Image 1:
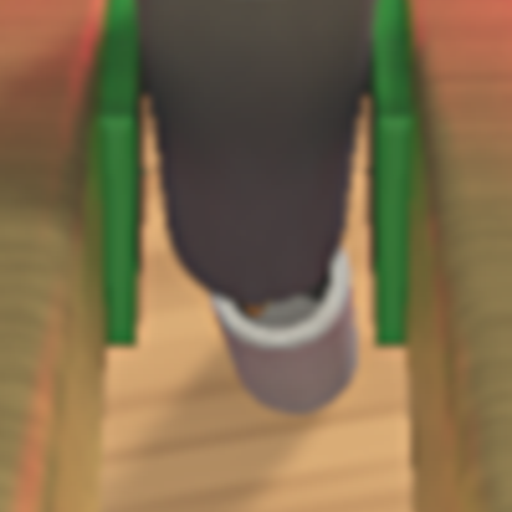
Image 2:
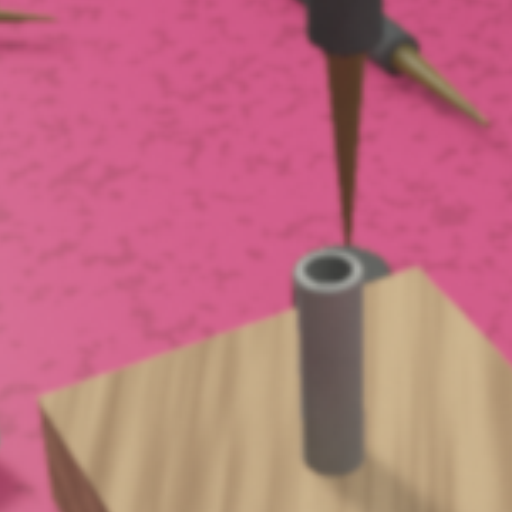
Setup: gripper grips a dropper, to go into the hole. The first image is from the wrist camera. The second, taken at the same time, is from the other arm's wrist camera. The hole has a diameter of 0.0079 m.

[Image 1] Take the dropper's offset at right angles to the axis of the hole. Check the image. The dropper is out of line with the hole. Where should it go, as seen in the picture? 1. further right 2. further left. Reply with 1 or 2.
1
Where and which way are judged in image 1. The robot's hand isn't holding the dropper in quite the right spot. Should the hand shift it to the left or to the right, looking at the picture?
It should shift it to the right.
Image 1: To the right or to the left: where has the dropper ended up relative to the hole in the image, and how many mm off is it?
To the left, 1.3 mm
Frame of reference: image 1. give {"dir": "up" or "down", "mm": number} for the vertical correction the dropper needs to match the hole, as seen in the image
{"dir": "up", "mm": 3.3}
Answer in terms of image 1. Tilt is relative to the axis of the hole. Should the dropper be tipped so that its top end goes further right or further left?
left
